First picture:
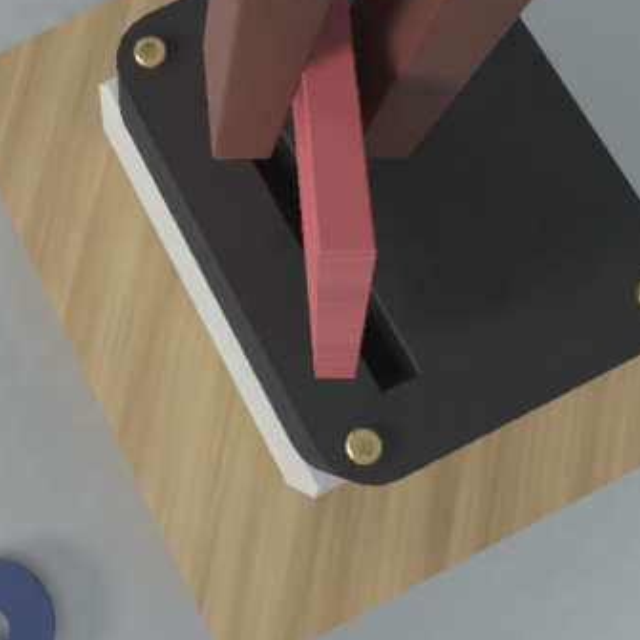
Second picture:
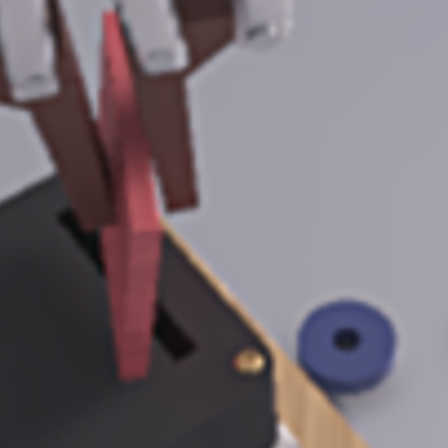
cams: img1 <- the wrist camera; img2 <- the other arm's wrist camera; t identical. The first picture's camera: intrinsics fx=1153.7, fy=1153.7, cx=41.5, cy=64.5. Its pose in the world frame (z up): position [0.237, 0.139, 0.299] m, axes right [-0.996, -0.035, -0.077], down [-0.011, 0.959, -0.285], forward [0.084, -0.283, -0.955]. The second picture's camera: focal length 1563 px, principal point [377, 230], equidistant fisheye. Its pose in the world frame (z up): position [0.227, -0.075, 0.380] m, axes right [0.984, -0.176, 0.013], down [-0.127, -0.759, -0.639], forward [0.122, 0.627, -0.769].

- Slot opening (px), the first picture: [312, 225]
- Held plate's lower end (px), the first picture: [319, 205]
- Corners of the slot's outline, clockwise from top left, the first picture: [214, 89], [248, 73], [419, 373], [382, 392]
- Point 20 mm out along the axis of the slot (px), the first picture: [337, 200]
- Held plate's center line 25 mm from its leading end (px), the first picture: [320, 132]
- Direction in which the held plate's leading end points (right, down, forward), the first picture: [0.20, 0.44, 0.88]
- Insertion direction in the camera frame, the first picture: [0.08, 0.28, 0.96]
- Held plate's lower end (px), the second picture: [119, 274]
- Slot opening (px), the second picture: [122, 279]
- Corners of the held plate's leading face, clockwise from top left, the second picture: [94, 178], [118, 176], [146, 377], [121, 379]
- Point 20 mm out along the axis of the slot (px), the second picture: [110, 212]
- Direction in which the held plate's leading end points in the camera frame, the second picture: [-0.17, 0.52, 0.84]
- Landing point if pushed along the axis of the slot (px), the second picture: [121, 287]
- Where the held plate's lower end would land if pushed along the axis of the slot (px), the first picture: [314, 211]

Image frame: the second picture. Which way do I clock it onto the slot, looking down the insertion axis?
Counterclockwise

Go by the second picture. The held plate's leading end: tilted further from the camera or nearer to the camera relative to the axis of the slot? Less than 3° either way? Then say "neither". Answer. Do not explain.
Further

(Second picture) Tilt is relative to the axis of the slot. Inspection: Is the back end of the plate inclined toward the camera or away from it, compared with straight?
The back end is inclined 10.0° toward the camera.

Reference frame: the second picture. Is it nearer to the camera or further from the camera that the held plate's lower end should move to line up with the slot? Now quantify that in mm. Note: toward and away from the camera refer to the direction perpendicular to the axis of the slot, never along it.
Further, 2.0 mm

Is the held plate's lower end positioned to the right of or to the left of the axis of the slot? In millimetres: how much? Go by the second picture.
Left, 0.5 mm

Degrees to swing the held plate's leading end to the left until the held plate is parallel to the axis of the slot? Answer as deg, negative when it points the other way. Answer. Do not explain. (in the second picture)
-7.0

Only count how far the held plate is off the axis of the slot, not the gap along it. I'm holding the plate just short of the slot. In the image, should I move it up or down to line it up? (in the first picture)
down

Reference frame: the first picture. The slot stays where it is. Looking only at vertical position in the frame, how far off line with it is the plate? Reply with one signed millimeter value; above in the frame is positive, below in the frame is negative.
+2.0 mm
